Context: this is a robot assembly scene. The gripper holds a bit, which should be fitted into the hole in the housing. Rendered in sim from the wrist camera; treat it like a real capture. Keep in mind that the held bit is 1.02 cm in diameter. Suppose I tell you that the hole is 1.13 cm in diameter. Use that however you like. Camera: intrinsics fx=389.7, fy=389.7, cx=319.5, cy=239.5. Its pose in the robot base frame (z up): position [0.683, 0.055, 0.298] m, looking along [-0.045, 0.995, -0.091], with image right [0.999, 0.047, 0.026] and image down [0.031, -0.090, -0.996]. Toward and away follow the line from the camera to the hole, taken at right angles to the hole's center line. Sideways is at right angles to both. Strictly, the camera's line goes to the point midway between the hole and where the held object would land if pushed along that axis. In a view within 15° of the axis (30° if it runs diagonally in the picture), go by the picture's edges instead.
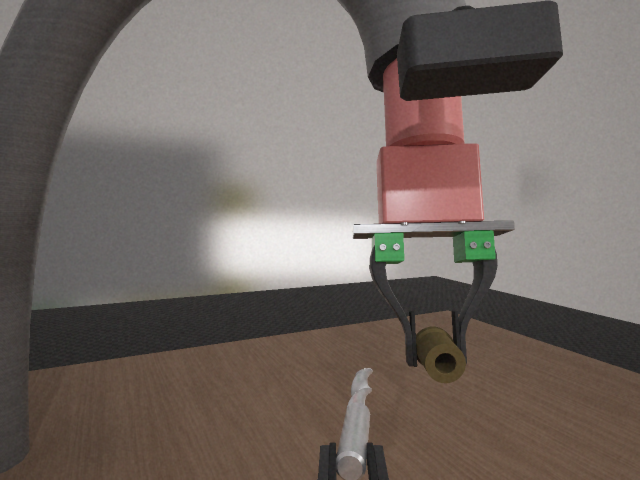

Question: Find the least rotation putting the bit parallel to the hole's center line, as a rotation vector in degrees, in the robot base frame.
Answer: [2, 0, 7]
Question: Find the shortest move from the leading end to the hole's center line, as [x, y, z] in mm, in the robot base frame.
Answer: [44.2, 0.2, 6.1]
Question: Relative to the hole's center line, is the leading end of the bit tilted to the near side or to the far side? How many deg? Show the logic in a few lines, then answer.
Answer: Leading end at (364, 373)
50 mm back along its center line: (357, 416)
If it were straight, that would be at (372, 420)
The difference has a component of 9.2 px to the near side
At about 2.38 px/mm, that's 9.2 / 2.38 = 3.9 mm
Its rear end leans asin(3.9 / 50) = 4° that way, so its leading end points to the far side
Answer: far side, 4 degrees
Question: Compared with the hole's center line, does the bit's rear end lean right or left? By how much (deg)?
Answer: left, 5 degrees
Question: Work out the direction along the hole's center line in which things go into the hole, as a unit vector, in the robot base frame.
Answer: [0.00, 1.00, -0.04]
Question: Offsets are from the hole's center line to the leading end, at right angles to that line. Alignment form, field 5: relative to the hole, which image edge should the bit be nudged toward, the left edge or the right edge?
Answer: Right edge
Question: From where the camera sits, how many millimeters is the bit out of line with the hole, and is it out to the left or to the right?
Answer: 42.4 mm, to the left
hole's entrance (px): (445, 363)
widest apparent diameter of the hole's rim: 21 px
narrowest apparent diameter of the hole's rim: 20 px
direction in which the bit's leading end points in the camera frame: [0.16, -0.02, 0.99]
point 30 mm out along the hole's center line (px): (463, 387)
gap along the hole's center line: 3.3 mm
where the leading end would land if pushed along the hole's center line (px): (363, 370)
